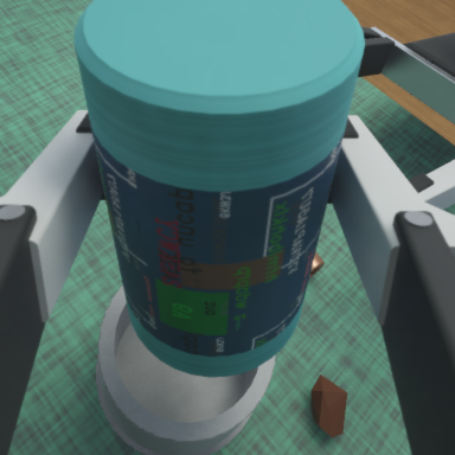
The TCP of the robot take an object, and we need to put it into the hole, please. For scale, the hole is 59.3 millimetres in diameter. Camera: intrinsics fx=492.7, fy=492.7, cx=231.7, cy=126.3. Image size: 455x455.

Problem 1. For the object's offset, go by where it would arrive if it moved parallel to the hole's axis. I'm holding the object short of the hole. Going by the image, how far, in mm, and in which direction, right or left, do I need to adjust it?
2.9 mm, left
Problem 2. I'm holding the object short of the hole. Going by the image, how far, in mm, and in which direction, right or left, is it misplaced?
2.9 mm, right
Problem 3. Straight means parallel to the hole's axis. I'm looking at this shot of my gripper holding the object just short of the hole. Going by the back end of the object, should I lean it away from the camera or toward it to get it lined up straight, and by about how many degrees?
Toward the camera, 6°
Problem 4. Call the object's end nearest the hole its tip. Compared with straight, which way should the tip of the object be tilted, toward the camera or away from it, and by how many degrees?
Away from the camera, 6°
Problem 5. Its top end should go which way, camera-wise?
Toward the camera.
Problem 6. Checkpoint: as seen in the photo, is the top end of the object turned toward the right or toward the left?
left
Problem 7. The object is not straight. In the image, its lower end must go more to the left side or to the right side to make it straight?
left
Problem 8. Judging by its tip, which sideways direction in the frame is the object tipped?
Right
